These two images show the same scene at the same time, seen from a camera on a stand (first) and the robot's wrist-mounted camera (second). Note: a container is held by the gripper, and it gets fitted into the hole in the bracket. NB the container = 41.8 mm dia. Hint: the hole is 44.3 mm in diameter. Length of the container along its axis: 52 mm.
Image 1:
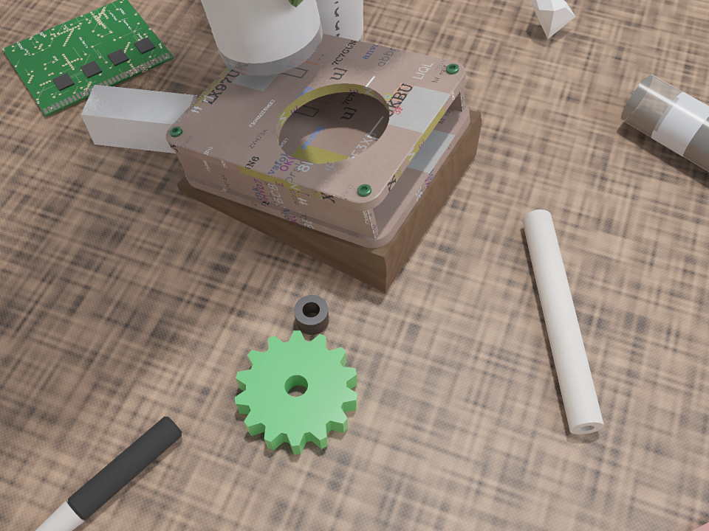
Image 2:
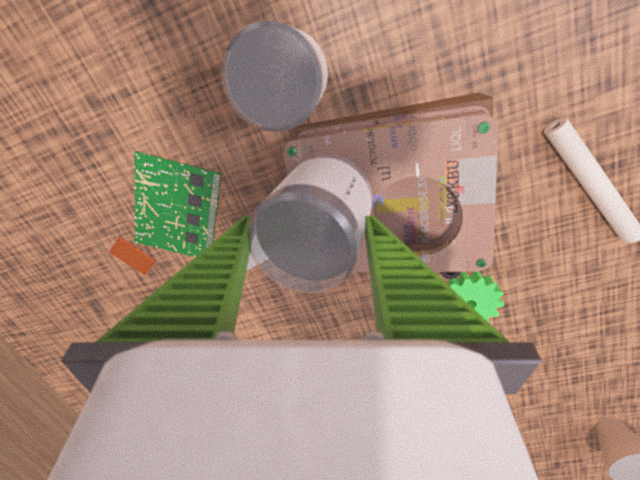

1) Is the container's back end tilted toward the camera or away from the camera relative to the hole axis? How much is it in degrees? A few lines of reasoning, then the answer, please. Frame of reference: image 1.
If it were straight, the container would be seen about 56° from end-on
It's seen about 55° from end-on
Its back end leans 56 - 55 = 1° toward the camera, so its leading end points away from the camera
Answer: 1 deg toward
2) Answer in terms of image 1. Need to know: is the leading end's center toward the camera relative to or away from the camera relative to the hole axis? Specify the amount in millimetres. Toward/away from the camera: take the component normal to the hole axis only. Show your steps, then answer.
Image 1: leading end at (272, 45), hole at (332, 121)
Image 2: leading end at (329, 195), hole at (415, 218)
Let g be the gap along the axis, d the offset away from image 1's camera, and s the offset to the right in image 1
s ≈ -13.4 mm
In image 1 it looks 35.4 mm out along the axis: 0.77 g + 0.64 d + 0.02 s = 35.4
In image 2 it looks -7.8 mm out along the axis: 0.44 g - 0.54 d - 0.72 s = -7.8
Solving: g = 11.6 mm, d = 41.8 mm
Answer: 41.8 mm away
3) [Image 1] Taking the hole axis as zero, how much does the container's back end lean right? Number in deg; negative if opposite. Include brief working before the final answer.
Leading end at (272, 45)
10 mm back along its center line: (266, 24)
If it were straight, that would be at (265, 24)
The difference has a component of 0.9 px right
At about 2.56 px/mm, that's 0.9 / 2.56 = 0.4 mm
Its back end leans asin(0.4 / 10) = 2° that way, so its leading end points left
Answer: 2
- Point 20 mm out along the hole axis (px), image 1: (320, 80)
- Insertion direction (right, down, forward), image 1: [0.18, 0.60, 0.78]
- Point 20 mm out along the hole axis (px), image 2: (414, 237)
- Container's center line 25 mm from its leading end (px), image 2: (317, 217)
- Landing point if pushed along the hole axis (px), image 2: (335, 187)
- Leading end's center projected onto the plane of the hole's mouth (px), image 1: (280, 68)
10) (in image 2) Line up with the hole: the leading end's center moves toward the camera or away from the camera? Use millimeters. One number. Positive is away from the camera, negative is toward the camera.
2.8
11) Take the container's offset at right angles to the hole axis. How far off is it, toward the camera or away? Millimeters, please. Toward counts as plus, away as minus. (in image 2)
+2.8 mm
